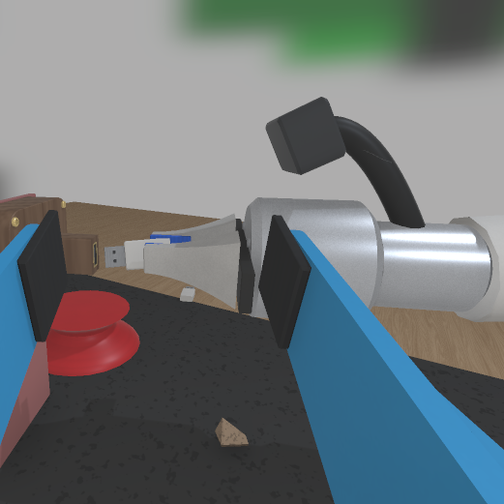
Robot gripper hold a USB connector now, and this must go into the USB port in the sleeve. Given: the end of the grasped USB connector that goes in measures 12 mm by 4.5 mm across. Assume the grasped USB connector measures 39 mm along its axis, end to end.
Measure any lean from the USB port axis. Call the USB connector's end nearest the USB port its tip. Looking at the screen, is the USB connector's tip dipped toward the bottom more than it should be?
Yes
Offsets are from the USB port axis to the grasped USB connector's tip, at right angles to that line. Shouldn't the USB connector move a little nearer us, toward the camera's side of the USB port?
Yes
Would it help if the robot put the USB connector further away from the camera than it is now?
No
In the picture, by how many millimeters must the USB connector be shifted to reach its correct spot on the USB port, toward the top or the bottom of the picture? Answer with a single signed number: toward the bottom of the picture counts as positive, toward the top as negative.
-1 mm
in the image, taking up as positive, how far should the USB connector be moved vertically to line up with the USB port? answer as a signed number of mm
+1 mm
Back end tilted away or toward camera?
away
